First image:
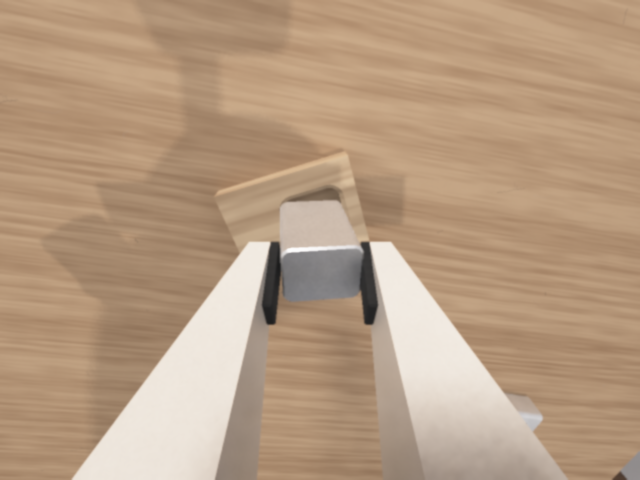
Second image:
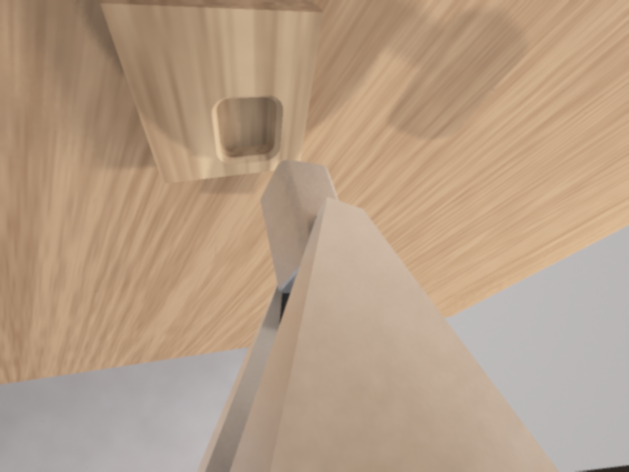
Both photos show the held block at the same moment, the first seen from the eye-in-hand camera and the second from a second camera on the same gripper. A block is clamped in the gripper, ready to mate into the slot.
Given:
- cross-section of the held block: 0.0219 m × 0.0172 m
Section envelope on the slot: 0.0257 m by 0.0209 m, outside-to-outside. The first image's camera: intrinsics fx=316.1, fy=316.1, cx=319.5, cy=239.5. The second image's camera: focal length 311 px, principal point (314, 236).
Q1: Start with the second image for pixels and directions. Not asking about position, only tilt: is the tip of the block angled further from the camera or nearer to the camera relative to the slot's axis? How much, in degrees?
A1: 2 degrees nearer

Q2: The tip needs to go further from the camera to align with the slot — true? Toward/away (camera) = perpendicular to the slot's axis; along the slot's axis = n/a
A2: No

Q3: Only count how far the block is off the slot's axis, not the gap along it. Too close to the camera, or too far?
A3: Too far.

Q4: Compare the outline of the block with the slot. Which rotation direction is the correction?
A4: Counterclockwise

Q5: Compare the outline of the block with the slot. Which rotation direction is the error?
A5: Clockwise

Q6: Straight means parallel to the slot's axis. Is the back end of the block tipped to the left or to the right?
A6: left

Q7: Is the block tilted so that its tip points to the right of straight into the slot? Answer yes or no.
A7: yes

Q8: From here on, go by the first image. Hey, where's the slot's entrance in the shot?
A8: (315, 216)

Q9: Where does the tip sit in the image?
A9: (311, 222)

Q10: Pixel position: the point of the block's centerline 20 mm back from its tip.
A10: (317, 250)

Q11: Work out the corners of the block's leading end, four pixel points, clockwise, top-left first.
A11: (281, 203), (340, 201), (338, 240), (283, 243)

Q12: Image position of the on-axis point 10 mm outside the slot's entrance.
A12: (316, 224)

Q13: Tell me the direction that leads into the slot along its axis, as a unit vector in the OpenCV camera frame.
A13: [-0.05, -0.43, 0.90]

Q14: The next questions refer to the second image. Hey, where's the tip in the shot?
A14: (292, 184)

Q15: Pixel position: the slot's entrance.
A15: (249, 132)

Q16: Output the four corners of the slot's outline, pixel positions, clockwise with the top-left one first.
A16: (216, 102), (278, 99), (275, 156), (222, 162)

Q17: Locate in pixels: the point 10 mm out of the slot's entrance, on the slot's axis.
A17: (255, 151)

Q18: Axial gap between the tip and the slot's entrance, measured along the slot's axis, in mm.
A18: 28 mm

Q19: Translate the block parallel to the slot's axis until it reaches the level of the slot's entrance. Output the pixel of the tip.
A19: (272, 130)

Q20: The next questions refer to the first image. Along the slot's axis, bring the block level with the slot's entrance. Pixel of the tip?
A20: (309, 198)
